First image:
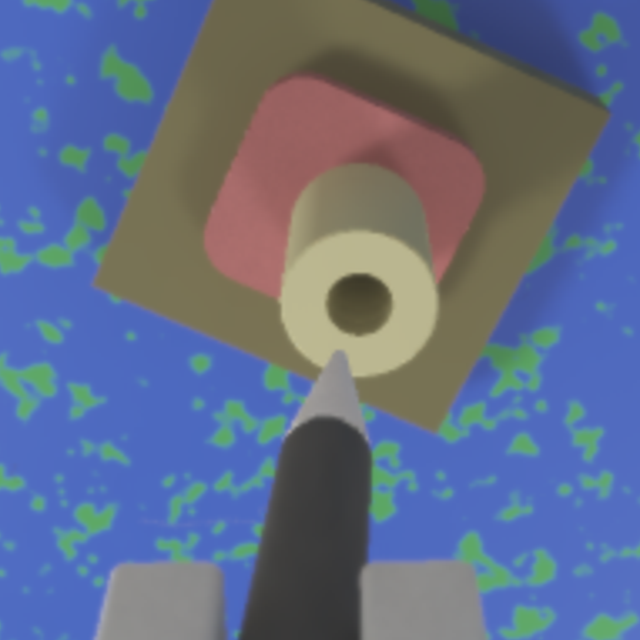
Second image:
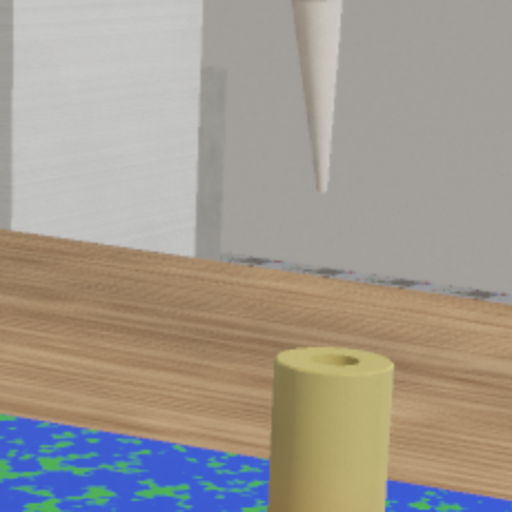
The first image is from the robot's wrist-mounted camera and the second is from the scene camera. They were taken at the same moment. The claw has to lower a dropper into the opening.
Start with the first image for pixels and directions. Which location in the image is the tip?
(339, 356)
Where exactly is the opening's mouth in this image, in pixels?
(359, 304)
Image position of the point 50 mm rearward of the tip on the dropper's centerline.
(317, 522)
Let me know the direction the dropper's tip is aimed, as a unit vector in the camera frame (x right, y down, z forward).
[0.09, -0.27, 0.96]
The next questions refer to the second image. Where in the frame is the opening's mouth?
(334, 360)
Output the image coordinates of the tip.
(321, 191)
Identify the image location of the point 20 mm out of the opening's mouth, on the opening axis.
(339, 254)
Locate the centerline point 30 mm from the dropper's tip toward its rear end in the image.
(317, 23)
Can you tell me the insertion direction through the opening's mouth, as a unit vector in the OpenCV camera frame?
[-0.06, 0.95, 0.30]
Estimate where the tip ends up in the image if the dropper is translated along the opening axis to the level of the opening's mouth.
(313, 363)
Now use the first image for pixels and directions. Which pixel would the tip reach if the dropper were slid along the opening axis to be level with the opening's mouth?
(341, 272)
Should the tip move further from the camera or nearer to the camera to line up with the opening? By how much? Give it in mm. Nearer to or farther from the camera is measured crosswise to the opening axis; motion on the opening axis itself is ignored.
Further, 4.9 mm
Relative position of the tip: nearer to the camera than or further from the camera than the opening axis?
Nearer
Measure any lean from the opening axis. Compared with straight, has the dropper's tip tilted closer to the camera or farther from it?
Farther from the camera.
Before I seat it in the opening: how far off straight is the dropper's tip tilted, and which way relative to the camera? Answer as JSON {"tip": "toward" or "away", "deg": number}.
{"tip": "away", "deg": 5.2}
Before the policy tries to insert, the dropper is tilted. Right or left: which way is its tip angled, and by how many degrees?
Right, 1.7 degrees
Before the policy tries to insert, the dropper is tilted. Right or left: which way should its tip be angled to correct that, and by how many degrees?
Left, 1.7 degrees
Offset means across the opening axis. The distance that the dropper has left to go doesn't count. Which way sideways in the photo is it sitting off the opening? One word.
left
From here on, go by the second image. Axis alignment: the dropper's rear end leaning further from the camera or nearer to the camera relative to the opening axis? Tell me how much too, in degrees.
Nearer, 3.2 degrees
